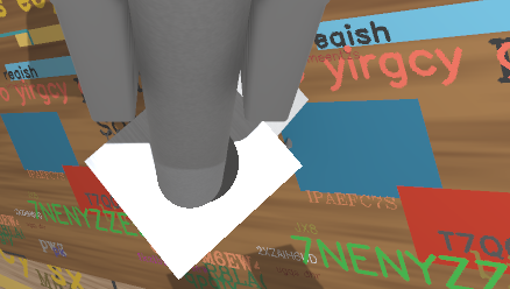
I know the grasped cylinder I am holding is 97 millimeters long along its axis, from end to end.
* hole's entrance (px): (199, 162)
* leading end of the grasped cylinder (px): (189, 174)
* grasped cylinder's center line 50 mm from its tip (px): (189, 71)
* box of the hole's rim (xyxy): [159, 121, 239, 203]
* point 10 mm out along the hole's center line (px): (200, 165)
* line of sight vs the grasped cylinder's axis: 17°
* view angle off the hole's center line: 4°

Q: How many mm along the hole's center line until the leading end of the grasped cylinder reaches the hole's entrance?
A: Hard to tell from nearly end-on: about 1 to 15 mm. A look from the side would settle it.
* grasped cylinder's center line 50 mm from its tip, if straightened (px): (196, 207)
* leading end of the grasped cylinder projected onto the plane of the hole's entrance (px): (189, 172)

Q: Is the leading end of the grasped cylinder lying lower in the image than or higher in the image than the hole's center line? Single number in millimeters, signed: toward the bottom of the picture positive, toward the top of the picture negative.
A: +2

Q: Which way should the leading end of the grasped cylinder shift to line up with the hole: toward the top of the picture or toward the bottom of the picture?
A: up

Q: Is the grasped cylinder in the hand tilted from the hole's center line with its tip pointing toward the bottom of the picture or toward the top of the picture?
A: down

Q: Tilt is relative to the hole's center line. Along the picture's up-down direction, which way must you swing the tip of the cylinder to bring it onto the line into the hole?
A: Upward

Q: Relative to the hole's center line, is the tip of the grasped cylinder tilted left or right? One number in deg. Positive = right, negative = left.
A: +1
